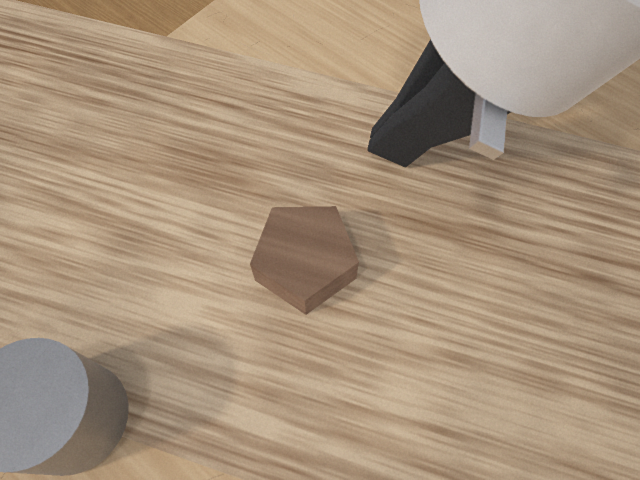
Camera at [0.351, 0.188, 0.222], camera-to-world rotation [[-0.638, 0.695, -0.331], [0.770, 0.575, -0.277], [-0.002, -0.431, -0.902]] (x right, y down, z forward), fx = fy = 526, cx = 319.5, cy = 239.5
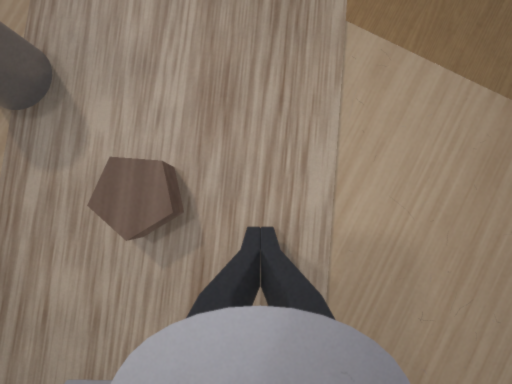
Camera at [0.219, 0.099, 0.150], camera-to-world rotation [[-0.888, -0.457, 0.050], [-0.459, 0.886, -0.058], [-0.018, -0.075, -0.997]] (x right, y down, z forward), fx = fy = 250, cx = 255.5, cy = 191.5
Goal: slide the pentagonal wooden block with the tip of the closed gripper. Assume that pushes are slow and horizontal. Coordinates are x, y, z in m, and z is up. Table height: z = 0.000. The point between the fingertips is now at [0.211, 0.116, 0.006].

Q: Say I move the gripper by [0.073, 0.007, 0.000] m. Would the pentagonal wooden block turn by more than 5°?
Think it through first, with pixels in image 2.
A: The push goes from [260, 244] to [141, 196].
In image 2, it goes mostly left.
The center of mass is at [140, 196].
The push's line passes through the center of mass.
Pushing left, through the center of mass, slides it with almost no turn.
Answer: No

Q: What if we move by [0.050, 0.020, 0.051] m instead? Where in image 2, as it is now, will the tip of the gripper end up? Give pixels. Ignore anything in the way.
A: [115, 247]
